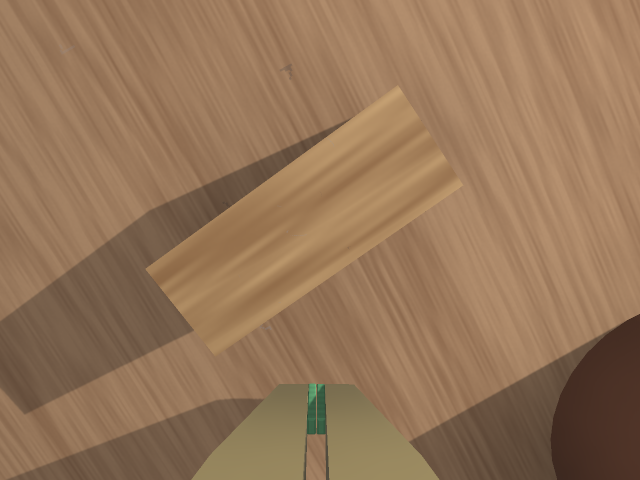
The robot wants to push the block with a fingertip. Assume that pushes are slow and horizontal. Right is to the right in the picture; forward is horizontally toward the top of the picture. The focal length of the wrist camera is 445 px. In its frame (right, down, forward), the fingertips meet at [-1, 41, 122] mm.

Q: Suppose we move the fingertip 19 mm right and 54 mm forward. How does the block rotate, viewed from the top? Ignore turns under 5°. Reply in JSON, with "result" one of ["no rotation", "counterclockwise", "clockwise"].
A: {"result": "counterclockwise"}
